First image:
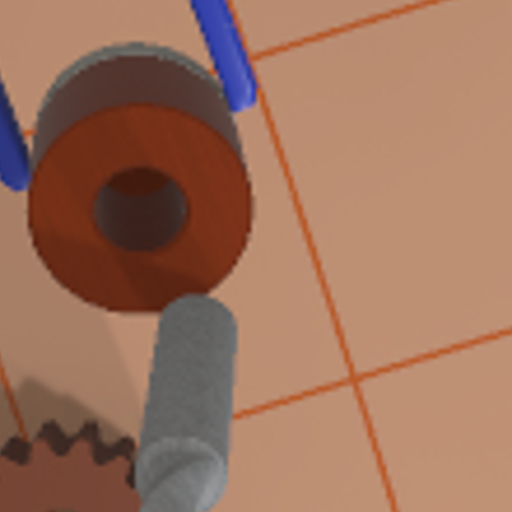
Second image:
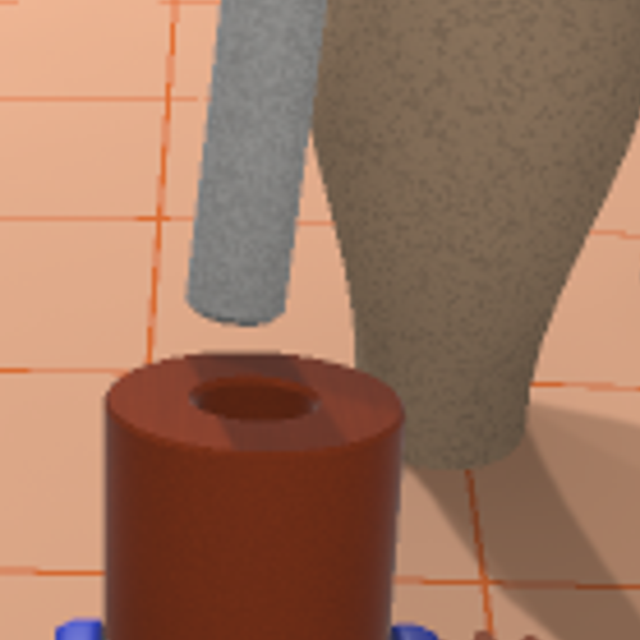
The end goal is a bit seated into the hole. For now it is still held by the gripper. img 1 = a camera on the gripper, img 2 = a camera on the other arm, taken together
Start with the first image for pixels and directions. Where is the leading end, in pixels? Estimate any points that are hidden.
(197, 328)
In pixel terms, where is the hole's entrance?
(140, 212)
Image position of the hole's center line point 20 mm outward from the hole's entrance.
(144, 281)
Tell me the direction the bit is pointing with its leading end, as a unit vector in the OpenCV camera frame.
[0.12, -0.54, 0.83]
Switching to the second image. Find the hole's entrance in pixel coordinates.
(255, 397)
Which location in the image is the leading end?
(234, 312)
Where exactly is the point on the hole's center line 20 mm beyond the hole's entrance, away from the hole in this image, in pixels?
(263, 148)
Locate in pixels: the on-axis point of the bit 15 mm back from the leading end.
(256, 141)
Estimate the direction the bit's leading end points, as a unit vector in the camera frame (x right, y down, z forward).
[-0.10, 0.86, 0.49]
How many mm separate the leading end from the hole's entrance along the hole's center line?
3 mm
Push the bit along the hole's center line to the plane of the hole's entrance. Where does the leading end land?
(233, 343)
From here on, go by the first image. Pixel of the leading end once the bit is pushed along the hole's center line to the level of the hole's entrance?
(196, 318)
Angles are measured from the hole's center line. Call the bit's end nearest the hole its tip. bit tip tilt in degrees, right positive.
5
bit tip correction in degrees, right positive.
-5
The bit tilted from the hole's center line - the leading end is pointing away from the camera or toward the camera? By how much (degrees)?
Toward, 1°
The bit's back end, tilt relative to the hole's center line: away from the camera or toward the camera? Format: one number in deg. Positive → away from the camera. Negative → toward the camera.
1
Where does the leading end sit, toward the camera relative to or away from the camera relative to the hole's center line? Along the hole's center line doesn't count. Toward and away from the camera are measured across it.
Away
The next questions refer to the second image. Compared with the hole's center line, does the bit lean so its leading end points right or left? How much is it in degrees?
Left, 5°
